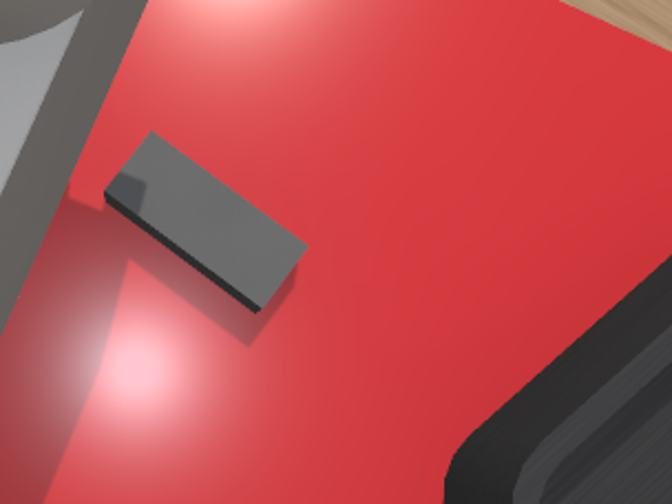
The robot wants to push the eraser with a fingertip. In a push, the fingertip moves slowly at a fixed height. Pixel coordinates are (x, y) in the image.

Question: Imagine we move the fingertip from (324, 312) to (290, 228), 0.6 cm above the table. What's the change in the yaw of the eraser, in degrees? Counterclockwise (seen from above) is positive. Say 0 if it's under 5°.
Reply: 21
